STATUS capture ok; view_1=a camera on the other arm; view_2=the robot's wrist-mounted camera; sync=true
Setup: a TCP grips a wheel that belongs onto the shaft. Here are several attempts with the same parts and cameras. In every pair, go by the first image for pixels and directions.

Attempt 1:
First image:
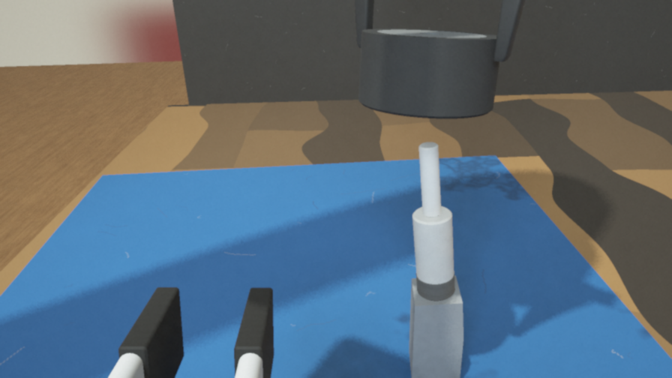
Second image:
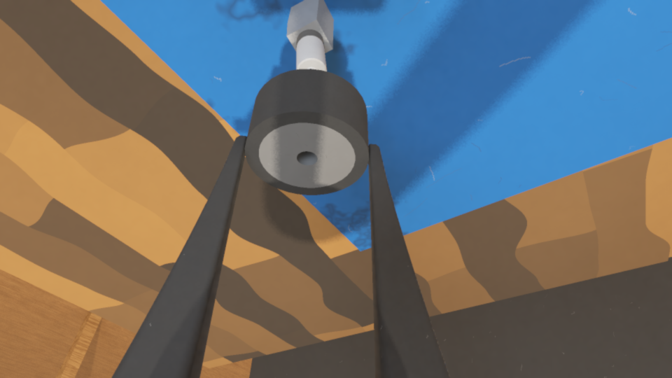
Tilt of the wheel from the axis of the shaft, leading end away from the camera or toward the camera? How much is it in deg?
7 degrees toward
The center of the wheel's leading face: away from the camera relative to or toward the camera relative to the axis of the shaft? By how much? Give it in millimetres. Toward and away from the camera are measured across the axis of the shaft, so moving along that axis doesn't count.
4.4 mm toward
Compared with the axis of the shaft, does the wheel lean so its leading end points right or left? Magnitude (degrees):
8 degrees left
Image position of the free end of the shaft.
(428, 145)
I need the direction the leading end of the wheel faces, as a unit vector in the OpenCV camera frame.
[-0.04, 0.94, 0.34]

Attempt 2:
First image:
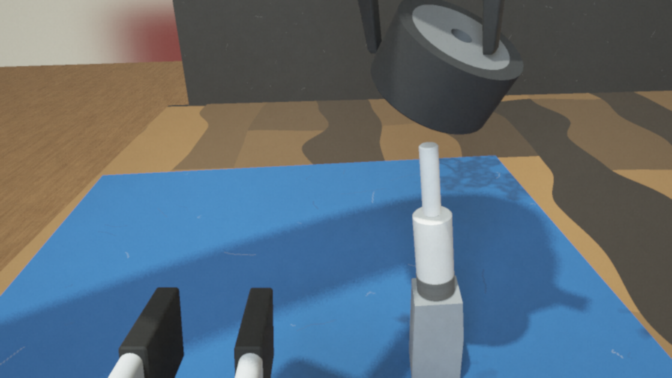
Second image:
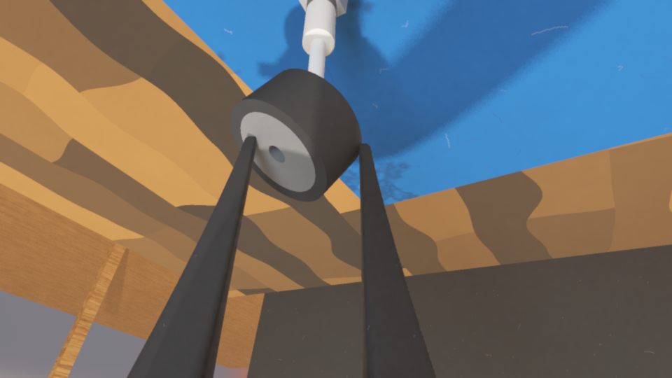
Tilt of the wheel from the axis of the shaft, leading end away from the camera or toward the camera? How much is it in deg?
17 degrees away
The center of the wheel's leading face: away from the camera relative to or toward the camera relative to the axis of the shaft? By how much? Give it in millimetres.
3.7 mm away
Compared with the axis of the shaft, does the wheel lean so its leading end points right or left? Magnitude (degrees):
29 degrees left
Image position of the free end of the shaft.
(428, 145)
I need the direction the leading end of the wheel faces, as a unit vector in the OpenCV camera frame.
[-0.34, 0.66, 0.67]
